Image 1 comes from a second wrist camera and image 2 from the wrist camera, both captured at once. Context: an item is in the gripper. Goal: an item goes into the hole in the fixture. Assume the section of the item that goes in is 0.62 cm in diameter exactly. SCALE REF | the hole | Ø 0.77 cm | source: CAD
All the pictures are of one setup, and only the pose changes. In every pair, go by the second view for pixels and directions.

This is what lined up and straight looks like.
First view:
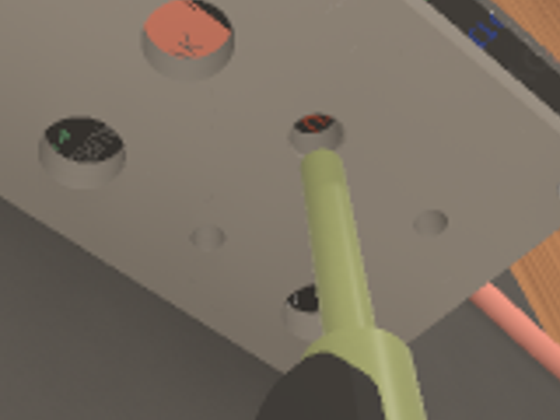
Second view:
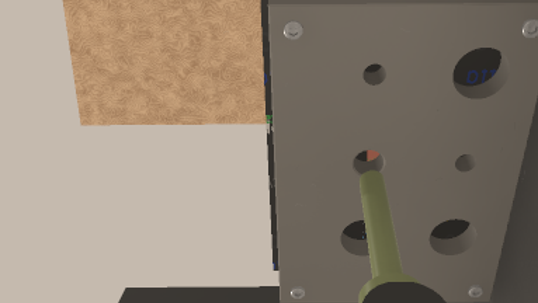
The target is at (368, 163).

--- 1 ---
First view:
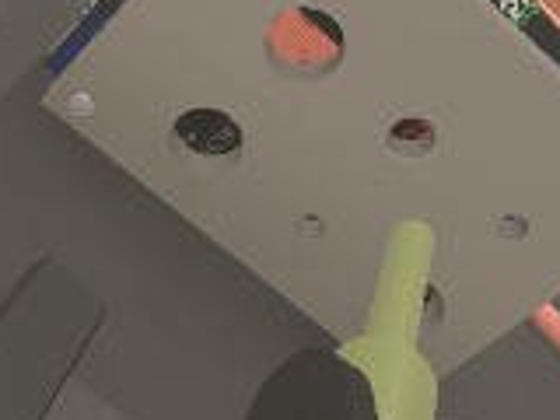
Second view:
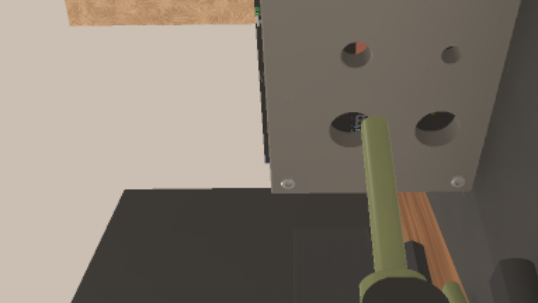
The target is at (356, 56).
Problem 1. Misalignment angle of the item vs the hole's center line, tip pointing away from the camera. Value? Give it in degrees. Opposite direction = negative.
-11
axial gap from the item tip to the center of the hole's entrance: 28.9 mm

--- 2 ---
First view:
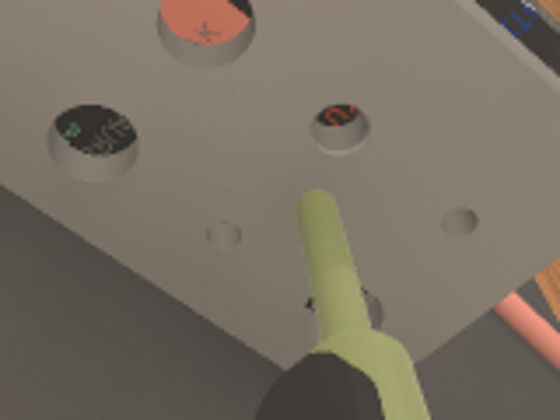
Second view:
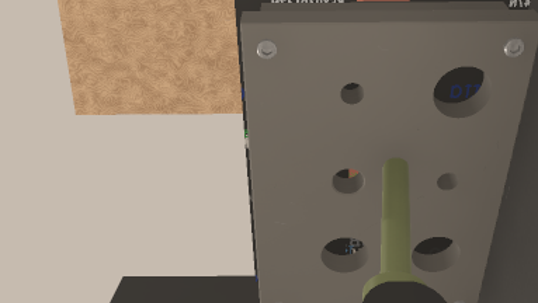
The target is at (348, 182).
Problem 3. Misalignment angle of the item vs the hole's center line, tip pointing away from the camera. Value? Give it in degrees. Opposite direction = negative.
-2
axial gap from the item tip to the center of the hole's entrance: 2.0 mm

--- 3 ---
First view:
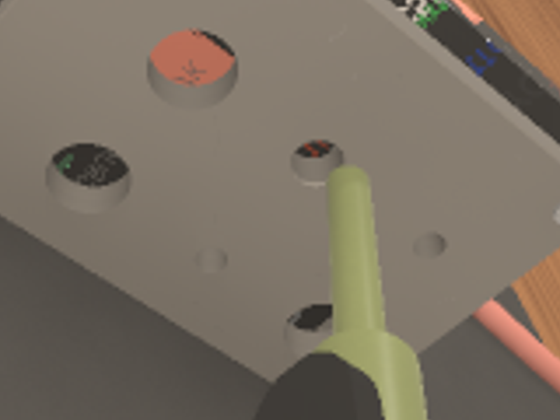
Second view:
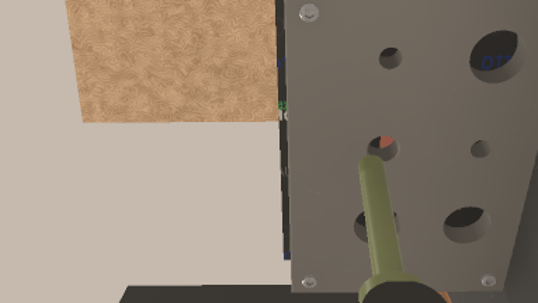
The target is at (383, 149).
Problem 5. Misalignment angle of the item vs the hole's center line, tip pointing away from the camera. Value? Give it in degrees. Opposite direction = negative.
-5
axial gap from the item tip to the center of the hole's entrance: 8.6 mm

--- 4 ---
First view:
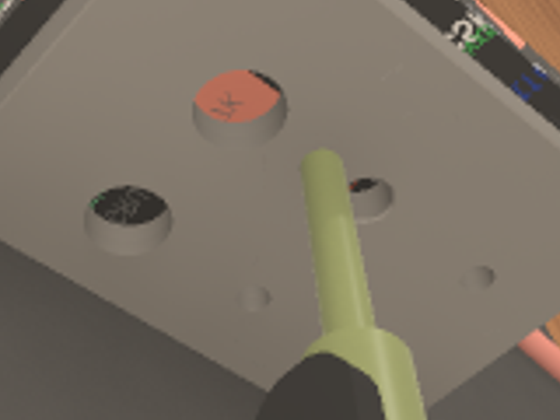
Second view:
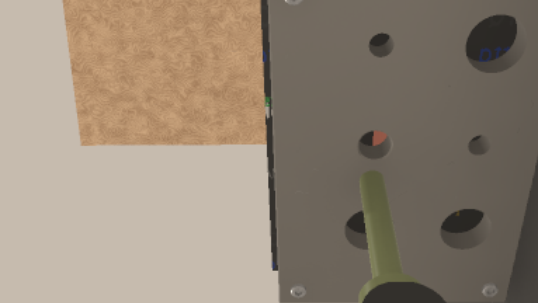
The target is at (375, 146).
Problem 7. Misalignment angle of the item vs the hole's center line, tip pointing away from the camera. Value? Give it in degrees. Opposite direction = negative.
-3
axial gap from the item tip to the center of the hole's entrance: 0.3 mm

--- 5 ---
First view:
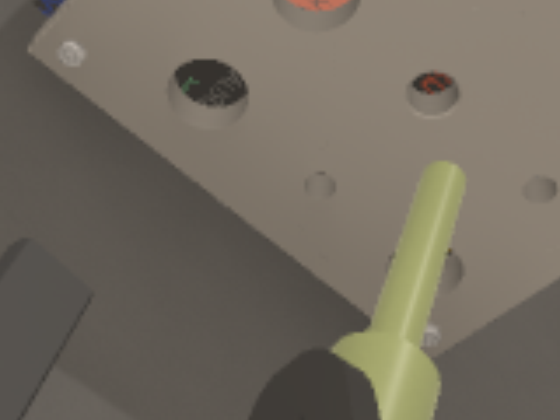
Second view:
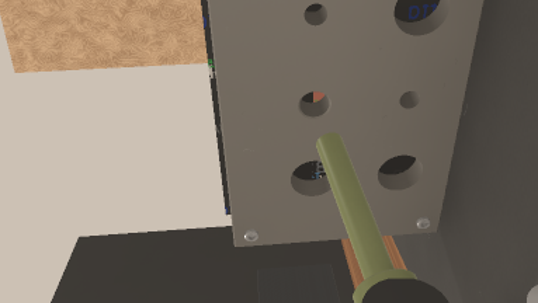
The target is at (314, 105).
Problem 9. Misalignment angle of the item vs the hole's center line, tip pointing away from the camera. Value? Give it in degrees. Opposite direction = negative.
-11
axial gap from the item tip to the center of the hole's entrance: 19.0 mm
